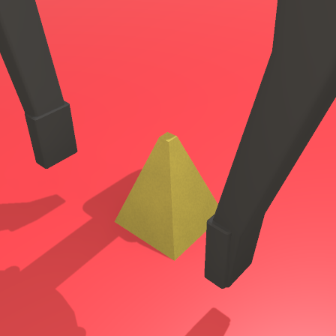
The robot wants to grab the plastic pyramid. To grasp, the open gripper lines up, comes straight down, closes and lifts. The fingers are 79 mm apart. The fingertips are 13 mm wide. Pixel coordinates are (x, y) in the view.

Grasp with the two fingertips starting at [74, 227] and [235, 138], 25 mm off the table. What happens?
It's held firmly, and lifts cleanly.
